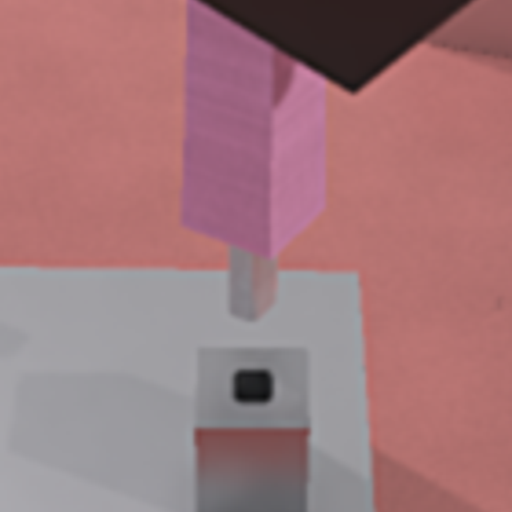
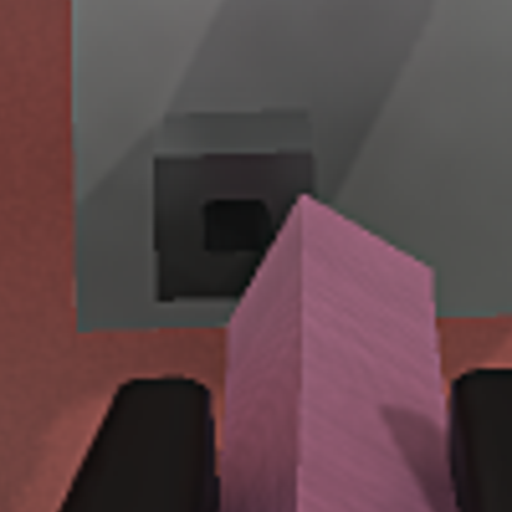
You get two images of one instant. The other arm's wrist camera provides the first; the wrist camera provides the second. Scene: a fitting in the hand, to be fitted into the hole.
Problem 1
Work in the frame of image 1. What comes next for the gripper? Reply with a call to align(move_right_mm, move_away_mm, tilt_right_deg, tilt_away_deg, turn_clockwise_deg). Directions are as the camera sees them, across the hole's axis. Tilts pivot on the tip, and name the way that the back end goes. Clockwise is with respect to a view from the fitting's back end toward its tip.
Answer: align(0.2, -6.2, 0, 1, -32)

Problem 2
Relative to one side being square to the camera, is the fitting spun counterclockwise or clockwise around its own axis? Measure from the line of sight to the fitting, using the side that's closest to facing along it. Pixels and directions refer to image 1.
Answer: clockwise
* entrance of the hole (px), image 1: (253, 386)
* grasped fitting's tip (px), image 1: (252, 306)
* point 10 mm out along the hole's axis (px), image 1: (254, 291)
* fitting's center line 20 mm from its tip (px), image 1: (255, 111)
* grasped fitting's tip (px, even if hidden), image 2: (328, 240)
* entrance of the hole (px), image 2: (235, 225)
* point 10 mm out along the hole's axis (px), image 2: (230, 281)
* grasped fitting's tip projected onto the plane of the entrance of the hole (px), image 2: (326, 220)
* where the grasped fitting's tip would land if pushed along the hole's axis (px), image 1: (251, 341)
